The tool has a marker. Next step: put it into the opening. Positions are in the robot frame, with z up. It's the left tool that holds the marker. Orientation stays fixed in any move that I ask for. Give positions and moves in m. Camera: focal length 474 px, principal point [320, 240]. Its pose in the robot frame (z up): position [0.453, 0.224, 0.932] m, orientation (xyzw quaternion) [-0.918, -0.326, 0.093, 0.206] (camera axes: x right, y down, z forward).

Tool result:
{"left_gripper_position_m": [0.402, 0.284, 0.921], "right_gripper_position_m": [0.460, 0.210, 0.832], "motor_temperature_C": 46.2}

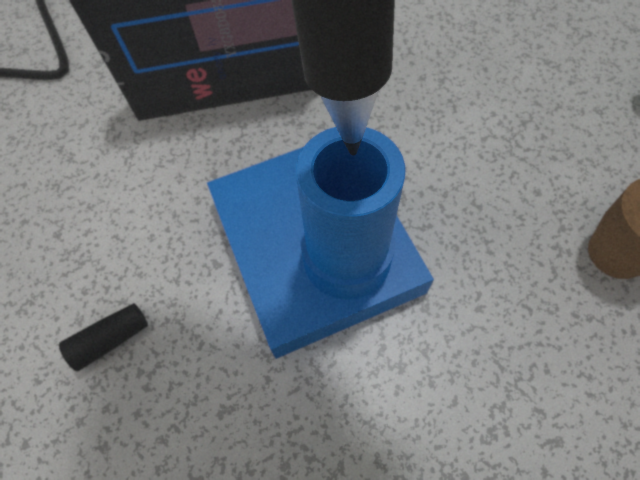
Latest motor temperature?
46.2 C
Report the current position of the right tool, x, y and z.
[0.460, 0.210, 0.832]
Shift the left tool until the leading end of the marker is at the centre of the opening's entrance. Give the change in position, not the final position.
[-0.001, 0.000, -0.007]
